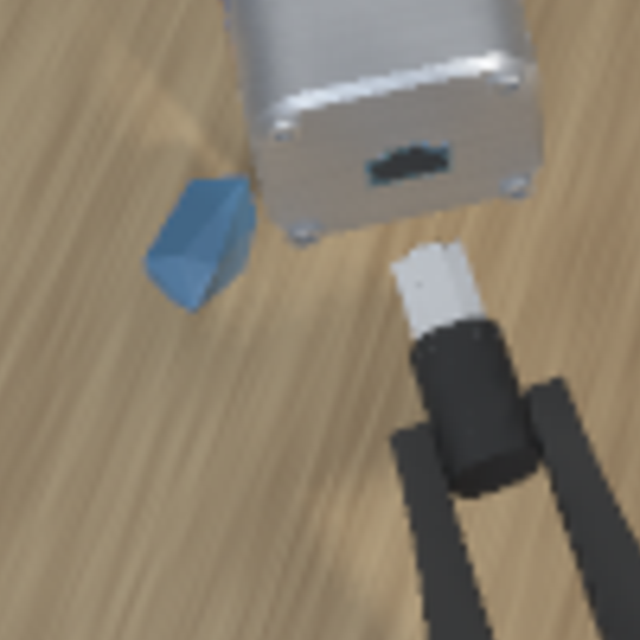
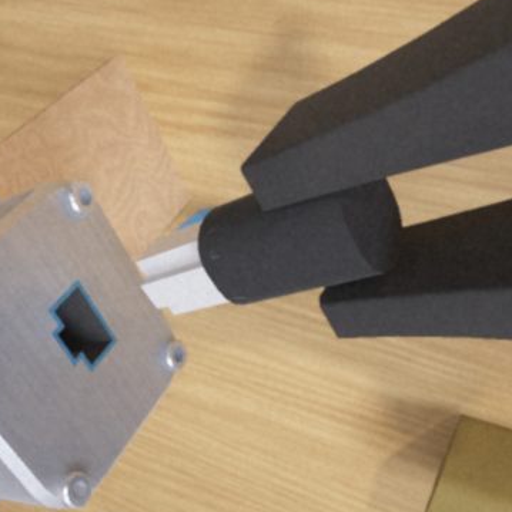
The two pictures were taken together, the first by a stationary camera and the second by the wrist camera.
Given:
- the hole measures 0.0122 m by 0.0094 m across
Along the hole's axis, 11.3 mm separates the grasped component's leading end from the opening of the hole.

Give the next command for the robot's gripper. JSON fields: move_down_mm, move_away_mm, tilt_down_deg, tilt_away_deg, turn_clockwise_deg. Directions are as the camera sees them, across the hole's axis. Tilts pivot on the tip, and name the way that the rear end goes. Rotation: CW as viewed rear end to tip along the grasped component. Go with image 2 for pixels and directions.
{"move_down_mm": 6.1, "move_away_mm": -10.0, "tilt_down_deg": 4, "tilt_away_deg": 4, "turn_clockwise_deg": 3}
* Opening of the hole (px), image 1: (409,166)
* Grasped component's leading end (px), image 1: (427,260)
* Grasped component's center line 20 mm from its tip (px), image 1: (462,367)
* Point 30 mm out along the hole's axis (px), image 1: (443,334)
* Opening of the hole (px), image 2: (84,326)
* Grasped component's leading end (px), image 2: (163,277)
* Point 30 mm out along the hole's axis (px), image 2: (222,307)
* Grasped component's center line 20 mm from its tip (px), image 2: (255,249)
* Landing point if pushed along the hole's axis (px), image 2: (118,286)
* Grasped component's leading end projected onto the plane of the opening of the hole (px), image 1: (415,199)
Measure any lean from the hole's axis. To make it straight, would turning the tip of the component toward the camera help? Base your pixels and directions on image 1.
Yes
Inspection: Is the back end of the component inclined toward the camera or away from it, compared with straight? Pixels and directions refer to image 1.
The back end is inclined 2° toward the camera.
